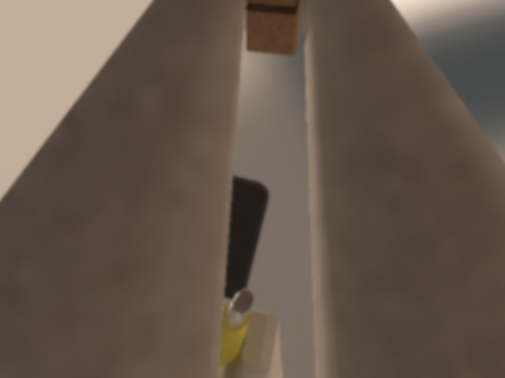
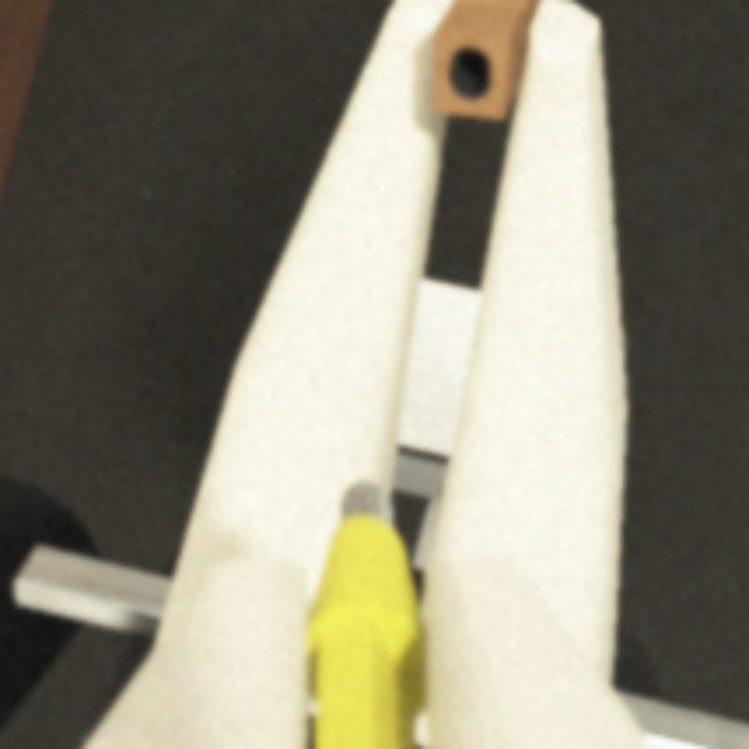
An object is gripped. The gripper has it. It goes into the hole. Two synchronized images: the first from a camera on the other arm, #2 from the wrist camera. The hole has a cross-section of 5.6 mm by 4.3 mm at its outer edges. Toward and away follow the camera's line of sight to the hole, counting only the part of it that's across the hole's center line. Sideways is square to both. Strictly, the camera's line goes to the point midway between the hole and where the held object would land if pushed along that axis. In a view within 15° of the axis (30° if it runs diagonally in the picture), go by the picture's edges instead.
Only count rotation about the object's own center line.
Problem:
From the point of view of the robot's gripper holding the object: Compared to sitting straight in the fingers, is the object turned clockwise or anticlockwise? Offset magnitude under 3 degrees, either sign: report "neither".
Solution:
anticlockwise
